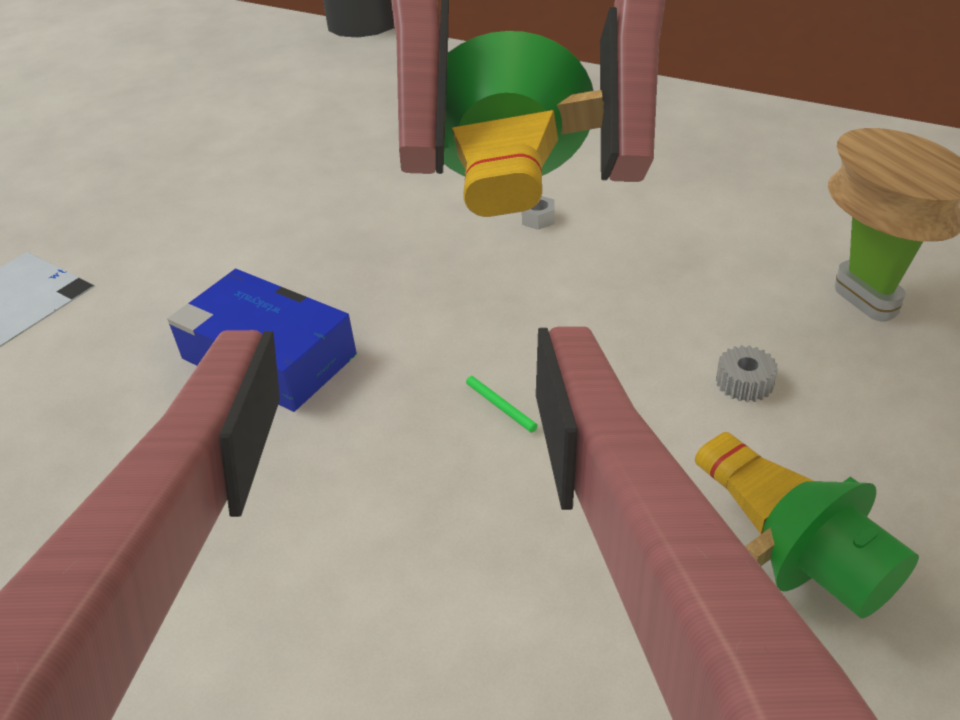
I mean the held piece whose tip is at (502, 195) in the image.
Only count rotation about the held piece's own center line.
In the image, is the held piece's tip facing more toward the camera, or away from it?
toward
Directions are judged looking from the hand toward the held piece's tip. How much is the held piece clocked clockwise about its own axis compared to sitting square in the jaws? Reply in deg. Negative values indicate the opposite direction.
14
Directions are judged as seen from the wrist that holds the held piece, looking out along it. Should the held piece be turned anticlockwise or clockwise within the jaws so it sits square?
anticlockwise
